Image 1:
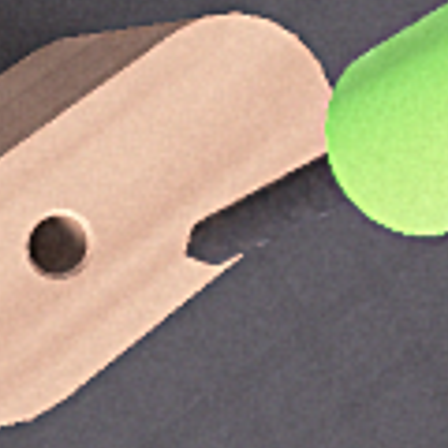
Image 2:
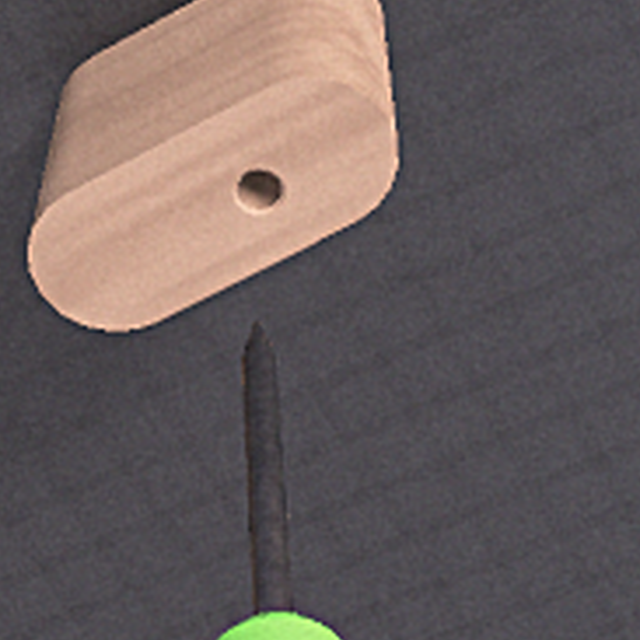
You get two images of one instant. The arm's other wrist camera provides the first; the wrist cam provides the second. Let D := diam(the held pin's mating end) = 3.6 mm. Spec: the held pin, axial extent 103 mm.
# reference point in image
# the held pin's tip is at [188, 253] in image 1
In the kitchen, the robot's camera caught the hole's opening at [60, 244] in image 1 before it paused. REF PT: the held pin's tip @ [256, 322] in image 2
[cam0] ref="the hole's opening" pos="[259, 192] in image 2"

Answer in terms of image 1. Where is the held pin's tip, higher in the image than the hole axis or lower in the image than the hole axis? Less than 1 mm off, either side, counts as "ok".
ok
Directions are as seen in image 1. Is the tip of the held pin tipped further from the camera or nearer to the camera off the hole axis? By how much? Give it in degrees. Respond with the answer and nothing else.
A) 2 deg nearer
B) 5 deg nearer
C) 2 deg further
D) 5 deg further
D
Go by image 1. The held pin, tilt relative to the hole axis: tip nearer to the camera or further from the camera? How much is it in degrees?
5 deg further
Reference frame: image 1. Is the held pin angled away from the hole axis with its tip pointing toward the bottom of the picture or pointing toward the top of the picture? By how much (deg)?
11 deg down
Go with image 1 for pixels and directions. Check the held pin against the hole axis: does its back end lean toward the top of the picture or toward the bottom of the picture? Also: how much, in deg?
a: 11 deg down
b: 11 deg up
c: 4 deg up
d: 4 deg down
b
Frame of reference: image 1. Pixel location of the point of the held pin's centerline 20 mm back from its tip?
[287, 203]
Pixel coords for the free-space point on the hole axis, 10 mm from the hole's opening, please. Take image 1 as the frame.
[103, 247]
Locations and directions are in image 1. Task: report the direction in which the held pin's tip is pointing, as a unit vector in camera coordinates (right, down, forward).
[-0.55, 0.25, 0.80]
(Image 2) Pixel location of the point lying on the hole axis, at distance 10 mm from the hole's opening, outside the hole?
[258, 236]
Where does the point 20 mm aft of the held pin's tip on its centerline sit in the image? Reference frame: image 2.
[265, 472]
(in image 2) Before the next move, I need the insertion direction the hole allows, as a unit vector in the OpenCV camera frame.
[-0.02, -0.48, 0.87]
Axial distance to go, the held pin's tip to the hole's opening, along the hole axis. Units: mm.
27 mm
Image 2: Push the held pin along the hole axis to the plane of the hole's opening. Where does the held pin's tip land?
[259, 192]
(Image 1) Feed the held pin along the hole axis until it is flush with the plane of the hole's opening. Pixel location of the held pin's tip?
[60, 244]
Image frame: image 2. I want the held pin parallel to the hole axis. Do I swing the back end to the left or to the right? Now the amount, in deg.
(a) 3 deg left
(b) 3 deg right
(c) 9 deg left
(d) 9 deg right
a
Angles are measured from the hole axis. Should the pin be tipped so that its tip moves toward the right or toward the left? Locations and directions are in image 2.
Its tip should move toward the right.
